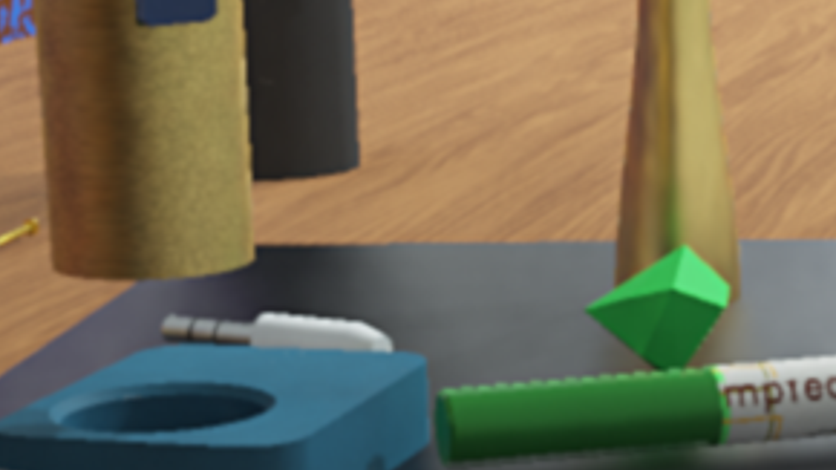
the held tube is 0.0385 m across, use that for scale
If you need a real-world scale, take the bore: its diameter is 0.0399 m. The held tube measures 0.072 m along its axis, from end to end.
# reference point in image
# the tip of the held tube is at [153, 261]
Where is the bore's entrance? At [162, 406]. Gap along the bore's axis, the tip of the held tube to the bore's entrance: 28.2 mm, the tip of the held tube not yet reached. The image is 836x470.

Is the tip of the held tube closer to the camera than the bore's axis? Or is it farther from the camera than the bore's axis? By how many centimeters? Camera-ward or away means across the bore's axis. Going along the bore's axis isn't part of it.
Hard to tell from this view: probably between 0.3 cm closer and 0.8 cm farther. A closer look or another angle would help.
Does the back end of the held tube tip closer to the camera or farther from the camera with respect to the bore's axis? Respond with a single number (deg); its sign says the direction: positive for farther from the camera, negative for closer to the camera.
0
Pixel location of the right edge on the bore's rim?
[265, 400]
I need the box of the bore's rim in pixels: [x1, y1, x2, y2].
[59, 384, 266, 431]
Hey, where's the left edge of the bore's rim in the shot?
[58, 413]
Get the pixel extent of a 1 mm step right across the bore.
5.2
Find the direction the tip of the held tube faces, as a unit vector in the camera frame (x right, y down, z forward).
[0.05, 0.96, 0.27]
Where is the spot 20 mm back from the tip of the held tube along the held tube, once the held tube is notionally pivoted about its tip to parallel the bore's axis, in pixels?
[146, 156]
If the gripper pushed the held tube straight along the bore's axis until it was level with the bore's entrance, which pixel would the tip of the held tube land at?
[162, 406]
